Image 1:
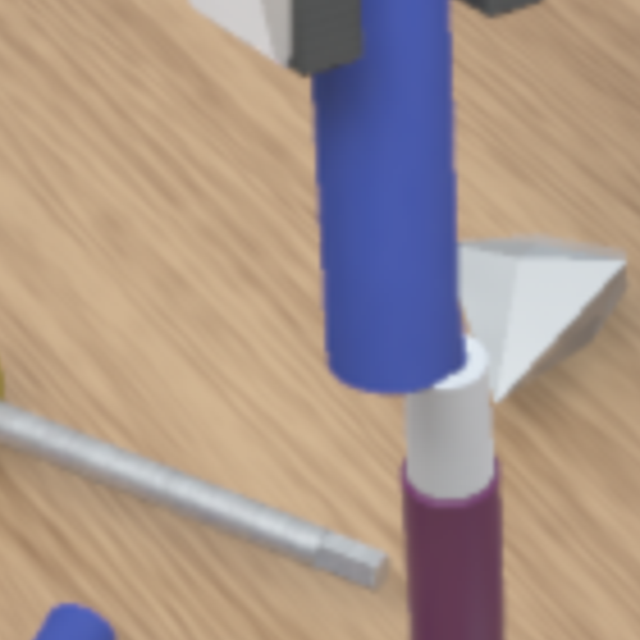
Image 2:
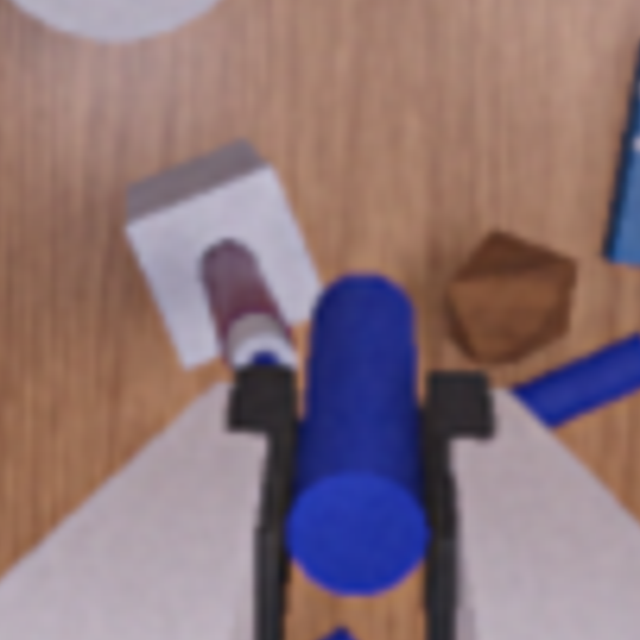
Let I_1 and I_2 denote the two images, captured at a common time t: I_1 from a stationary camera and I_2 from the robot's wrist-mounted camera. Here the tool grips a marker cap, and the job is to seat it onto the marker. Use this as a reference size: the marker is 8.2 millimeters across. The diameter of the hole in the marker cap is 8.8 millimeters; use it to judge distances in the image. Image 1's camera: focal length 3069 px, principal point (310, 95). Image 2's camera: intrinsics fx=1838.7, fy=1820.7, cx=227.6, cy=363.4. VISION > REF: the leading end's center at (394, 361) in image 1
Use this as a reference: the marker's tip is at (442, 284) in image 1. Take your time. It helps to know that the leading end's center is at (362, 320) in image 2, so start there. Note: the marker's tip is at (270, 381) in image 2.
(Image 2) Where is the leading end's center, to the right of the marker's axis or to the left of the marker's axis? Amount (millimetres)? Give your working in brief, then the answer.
Leading end at (362, 320), marker at (270, 381)
Gap along the axis ≈ 1.9 mm
Pushed straight on, it lands at (360, 317)
Its miss has a component of 89.4 px to the right
Scale that way ≈ 8.98 px/mm
Offset = 89.4 / 8.98 = 10.0 mm
=> 10.0 mm right

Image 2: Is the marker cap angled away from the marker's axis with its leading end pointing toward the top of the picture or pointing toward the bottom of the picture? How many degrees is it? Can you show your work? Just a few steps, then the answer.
Leading end at (362, 320)
50 mm back along its center line: (357, 517)
If it were straight, that would be at (435, 416)
The difference has a component of 103.4 px toward the bottom of the picture
At about 11.49 px/mm, that's 103.4 / 11.49 = 9.0 mm
Its tail end leans asin(9.0 / 50) = 10° that way, so its leading end points toward the top of the picture
=> 10° up

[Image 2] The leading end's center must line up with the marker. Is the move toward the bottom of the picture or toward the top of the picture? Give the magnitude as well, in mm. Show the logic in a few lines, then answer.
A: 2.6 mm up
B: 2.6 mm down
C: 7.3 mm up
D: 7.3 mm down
Leading end at (362, 320), marker at (270, 381)
Gap along the axis ≈ 1.9 mm
Pushed straight on, it lands at (360, 317)
Its miss has a component of 63.7 px toward the top of the picture
Scale that way ≈ 8.78 px/mm
Offset = 63.7 / 8.78 = 7.3 mm
=> D
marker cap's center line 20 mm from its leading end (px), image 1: (384, 151)
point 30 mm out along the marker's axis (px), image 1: (431, 12)
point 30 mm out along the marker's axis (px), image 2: (293, 442)
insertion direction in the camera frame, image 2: [-0.05, -0.19, 0.98]
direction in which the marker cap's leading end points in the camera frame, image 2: [0.08, -0.36, 0.93]
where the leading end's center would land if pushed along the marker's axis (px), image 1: (395, 377)

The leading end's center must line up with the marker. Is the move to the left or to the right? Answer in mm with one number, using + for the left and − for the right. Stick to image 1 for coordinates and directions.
-4.5
